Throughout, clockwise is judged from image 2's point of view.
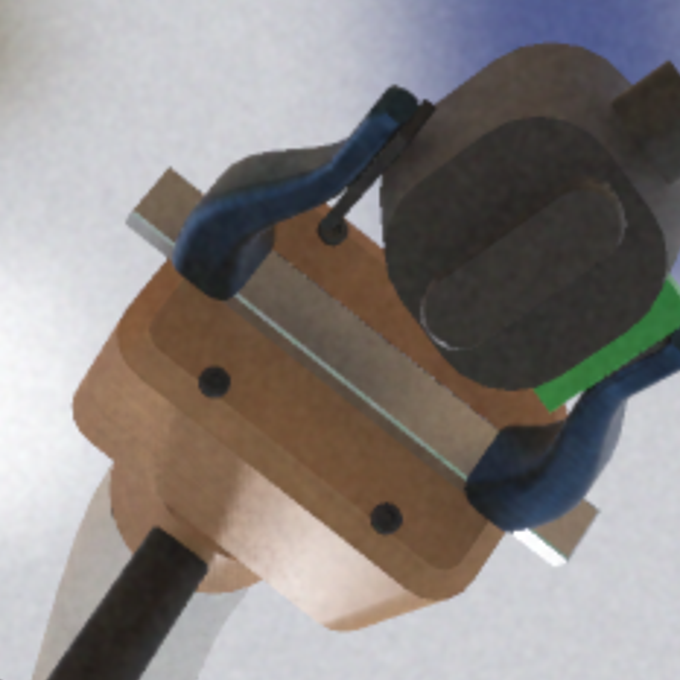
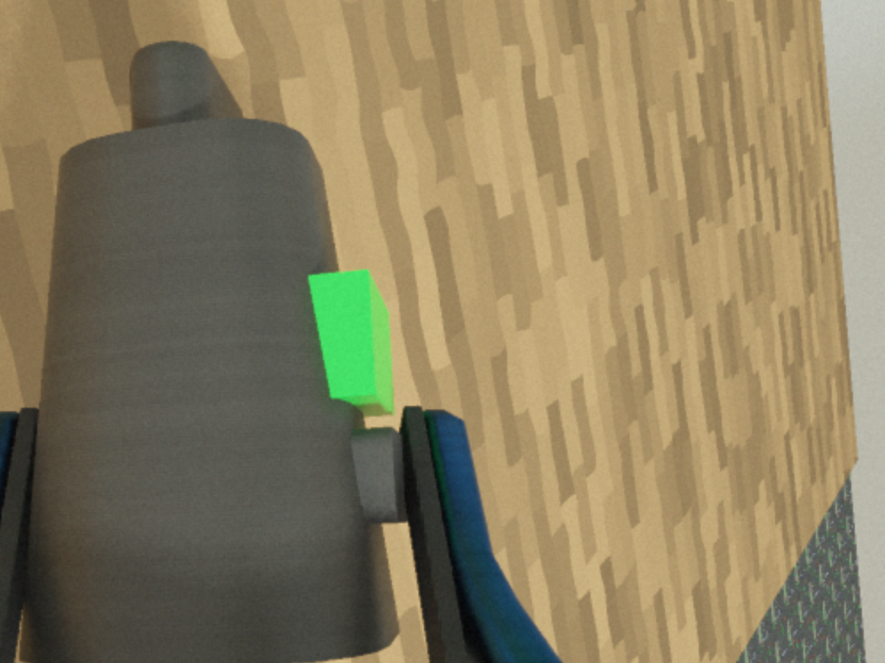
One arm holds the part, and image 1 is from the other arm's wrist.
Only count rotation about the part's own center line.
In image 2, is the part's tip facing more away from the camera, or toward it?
away
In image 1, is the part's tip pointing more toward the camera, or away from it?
toward
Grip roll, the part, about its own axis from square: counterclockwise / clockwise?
counterclockwise
